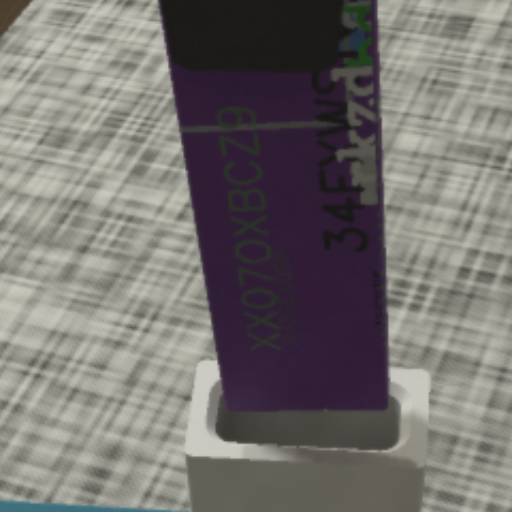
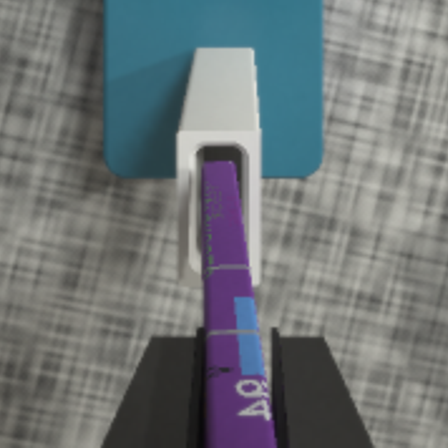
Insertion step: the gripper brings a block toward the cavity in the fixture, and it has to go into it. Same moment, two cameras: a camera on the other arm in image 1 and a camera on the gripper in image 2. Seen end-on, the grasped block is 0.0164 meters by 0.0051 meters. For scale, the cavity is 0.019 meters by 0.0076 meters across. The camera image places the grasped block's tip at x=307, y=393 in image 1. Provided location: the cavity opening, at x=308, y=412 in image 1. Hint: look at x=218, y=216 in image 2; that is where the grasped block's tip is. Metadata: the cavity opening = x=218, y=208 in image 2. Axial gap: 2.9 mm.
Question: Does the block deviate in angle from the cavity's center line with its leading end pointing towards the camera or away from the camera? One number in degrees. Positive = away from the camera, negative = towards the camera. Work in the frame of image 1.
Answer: -3
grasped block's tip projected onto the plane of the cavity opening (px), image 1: x=307, y=411
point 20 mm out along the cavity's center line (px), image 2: x=214, y=282
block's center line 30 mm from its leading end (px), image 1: x=282, y=146
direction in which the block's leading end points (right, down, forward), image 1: [0.15, 0.61, 0.78]
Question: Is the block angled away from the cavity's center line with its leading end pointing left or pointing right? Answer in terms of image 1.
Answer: right
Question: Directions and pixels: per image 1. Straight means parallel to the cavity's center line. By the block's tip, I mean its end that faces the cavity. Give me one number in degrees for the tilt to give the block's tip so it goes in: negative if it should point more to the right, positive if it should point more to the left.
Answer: +4°
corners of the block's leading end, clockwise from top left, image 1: x=229, y=375, x=390, y=374, x=388, y=411, x=224, y=411
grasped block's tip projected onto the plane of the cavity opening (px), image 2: x=218, y=207
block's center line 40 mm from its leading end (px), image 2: x=230, y=381
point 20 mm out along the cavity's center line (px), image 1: x=309, y=271
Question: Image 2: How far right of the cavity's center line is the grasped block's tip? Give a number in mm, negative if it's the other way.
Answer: 0.0
